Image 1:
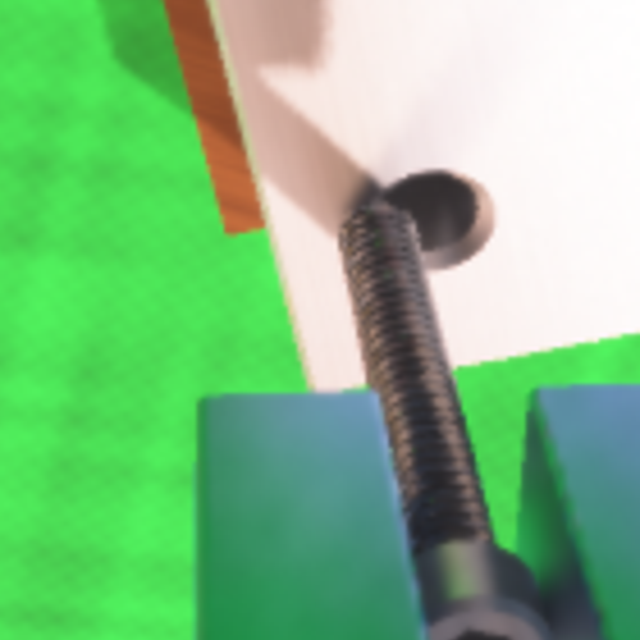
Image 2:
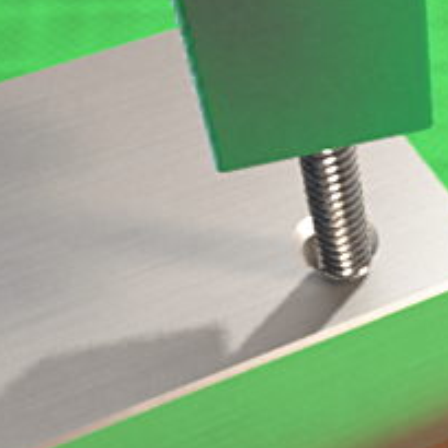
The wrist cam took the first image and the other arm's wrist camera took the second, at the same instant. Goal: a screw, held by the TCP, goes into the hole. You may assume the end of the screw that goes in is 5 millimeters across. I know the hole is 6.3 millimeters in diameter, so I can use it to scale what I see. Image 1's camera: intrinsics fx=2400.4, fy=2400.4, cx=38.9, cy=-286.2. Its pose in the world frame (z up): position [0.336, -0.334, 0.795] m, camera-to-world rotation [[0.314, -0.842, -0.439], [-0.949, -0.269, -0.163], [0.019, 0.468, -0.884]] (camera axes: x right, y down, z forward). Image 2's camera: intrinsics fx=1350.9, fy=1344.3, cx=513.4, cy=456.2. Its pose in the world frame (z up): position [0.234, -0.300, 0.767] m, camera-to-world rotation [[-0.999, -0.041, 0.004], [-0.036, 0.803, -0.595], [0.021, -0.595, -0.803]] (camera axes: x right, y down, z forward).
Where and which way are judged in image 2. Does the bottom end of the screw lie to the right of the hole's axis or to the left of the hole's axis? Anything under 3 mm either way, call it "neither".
neither
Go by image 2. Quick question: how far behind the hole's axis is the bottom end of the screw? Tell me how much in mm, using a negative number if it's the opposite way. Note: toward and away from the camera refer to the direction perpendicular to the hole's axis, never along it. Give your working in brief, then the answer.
Image 2: leading end at [345, 261], hole at [334, 241]
Image 1: leading end at [376, 233], hole at [431, 221]
Let g be the gap along the axis, d the offset away from image 2's camera, and s the offset to the right in image 2
s ≈ 0.8 mm
In image 2 it looks -1.9 mm out along the axis: 0.72 g + 0.7 d = -1.9
In image 1 it looks -3.4 mm across the axis (right is positive): 0.92 d - 0.38 s = -3.4
Solving: g = 0.6 mm, d = -3.4 mm
Answer: -3.4
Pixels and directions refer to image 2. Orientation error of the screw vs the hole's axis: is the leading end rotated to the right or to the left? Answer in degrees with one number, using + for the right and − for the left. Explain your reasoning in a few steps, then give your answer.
Leading end at [345, 261]
10 mm back along its center line: [331, 178]
If it were straight, that would be at [336, 178]
The difference has a component of 4.7 px to the left
At about 11.89 px/mm, that's 4.7 / 11.89 = 0.4 mm
Its back end leans asin(0.4 / 10) = 2° that way, so its leading end points to the right
Answer: 2
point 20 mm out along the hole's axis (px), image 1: [490, 461]
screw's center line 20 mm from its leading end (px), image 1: [430, 464]
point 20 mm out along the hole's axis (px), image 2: [313, 62]
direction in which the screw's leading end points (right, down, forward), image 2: [0.02, 0.59, 0.81]
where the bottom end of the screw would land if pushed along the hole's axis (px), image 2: [346, 266]
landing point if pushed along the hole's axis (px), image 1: [374, 226]
